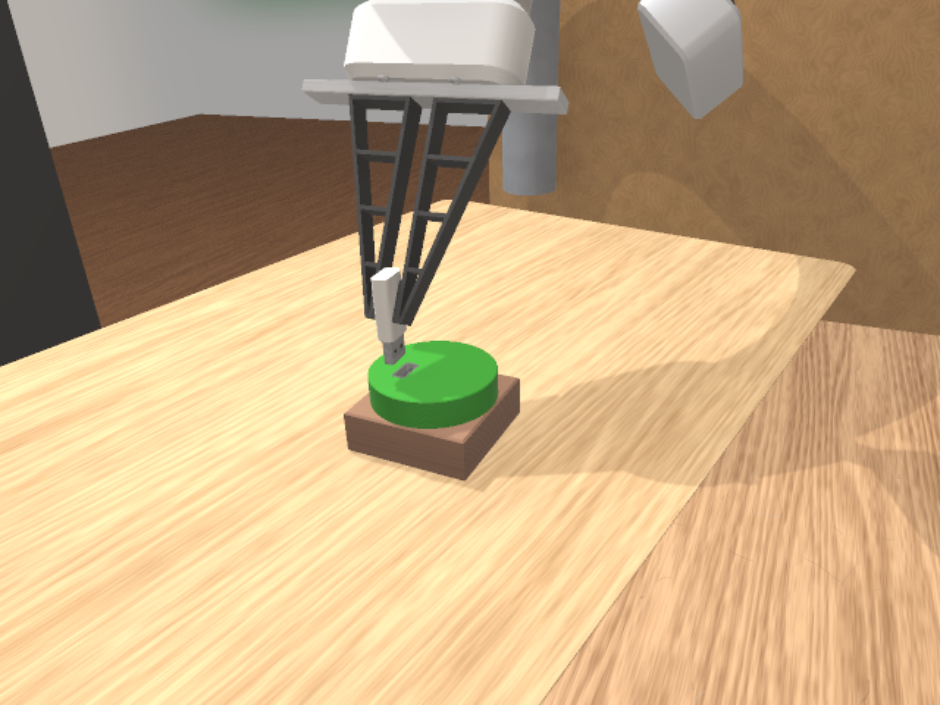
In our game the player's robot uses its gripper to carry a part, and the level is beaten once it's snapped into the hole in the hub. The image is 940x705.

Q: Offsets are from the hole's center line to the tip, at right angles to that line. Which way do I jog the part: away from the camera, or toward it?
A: away
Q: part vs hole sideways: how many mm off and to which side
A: 4 mm, left
